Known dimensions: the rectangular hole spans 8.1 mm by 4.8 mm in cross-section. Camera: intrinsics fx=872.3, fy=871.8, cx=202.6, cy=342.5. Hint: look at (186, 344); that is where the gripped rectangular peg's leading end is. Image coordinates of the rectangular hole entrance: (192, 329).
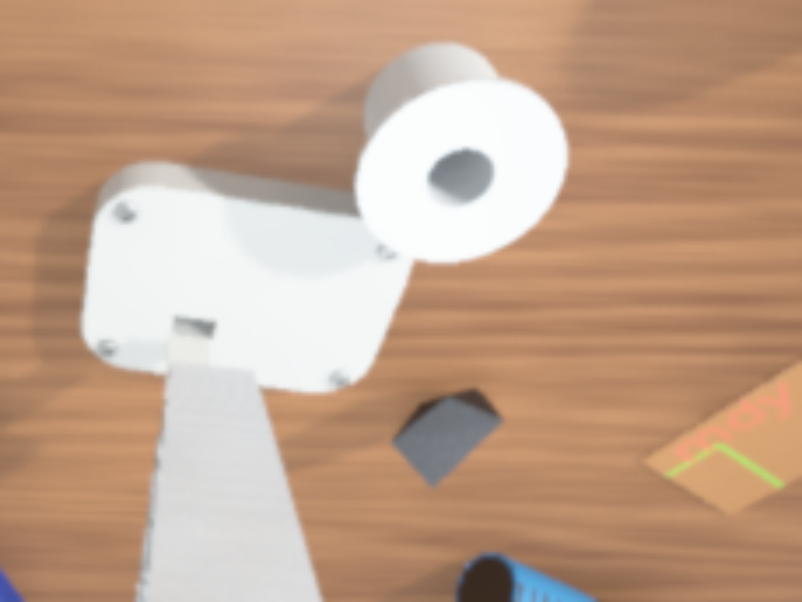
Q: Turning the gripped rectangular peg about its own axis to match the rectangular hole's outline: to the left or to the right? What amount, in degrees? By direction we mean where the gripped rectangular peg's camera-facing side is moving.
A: Can't tell exactly from this view: somewhere between 3° left and 24° right. I'd look again from closer, or from another side.
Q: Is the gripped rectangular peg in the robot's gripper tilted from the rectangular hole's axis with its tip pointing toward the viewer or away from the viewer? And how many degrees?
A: Unclear from this view: probably between 23° toward and 9° away. I'd look again from closer, or from another side.
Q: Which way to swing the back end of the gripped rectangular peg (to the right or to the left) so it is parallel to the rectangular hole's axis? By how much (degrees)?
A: Unclear from this view: somewhere between 24° left and 8° right. I'd look again from closer, or from another side.
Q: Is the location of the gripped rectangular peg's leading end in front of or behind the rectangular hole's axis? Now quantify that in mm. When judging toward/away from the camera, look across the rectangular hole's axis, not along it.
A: in front, 1 mm
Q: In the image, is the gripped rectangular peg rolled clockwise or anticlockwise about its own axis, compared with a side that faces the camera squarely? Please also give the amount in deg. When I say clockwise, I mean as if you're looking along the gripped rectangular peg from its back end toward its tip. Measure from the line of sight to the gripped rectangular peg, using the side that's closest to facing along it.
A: Unclear from this view: somewhere between 25° clockwise and 3° anticlockwise. I'd look again from closer, or from another side.
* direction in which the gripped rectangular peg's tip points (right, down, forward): [-0.06, -0.69, 0.72]
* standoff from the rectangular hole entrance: 5 mm
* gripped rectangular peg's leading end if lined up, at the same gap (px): (192, 347)
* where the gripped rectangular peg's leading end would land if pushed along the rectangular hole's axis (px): (187, 326)
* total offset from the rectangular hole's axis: 1 mm
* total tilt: 4°
